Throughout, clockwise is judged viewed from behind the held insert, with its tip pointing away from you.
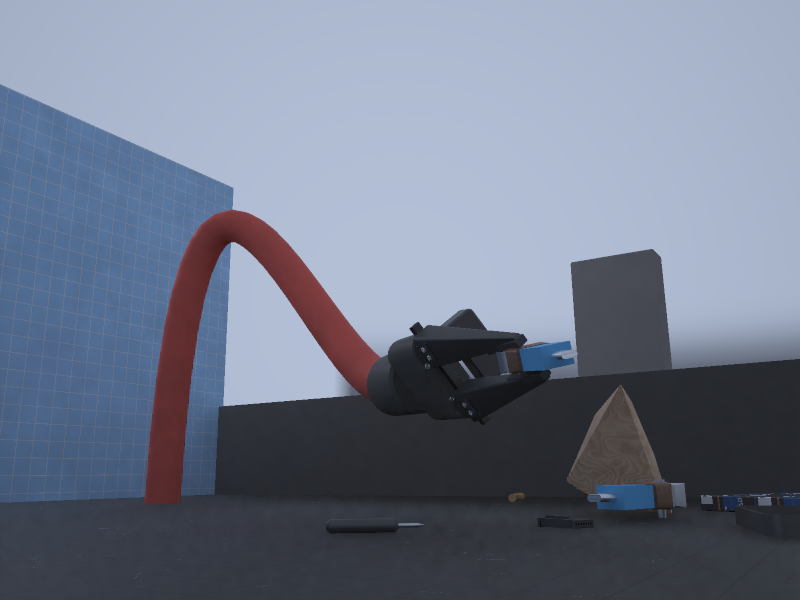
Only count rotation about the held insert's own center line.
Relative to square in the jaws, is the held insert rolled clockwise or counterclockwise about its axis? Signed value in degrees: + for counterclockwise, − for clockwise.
27

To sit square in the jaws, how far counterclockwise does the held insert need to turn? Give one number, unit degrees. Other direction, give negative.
-27
